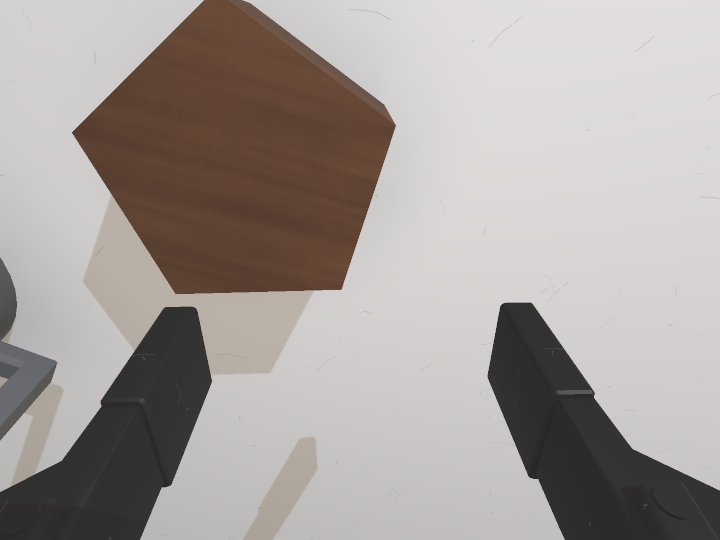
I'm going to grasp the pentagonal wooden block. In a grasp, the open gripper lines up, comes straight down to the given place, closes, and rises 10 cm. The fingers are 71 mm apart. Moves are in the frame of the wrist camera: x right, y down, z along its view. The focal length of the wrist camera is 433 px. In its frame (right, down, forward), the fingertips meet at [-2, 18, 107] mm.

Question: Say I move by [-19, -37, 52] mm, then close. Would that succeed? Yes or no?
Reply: No

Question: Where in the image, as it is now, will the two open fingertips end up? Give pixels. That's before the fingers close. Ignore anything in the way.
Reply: [205, 220] and [399, 218]

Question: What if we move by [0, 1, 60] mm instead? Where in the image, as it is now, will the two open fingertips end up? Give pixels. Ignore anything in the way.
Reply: [261, 322] and [445, 320]

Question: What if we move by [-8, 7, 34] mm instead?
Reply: [218, 350] and [437, 347]

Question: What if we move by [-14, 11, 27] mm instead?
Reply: [190, 365] and [419, 361]

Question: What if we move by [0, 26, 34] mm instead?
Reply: [243, 408] and [460, 404]

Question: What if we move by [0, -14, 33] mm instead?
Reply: [242, 283] and [461, 281]

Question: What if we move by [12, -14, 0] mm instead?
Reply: [255, 289] and [542, 286]

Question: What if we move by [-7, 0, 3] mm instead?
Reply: [180, 344] and [460, 340]

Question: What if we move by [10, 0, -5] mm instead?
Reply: [241, 349] and [541, 345]
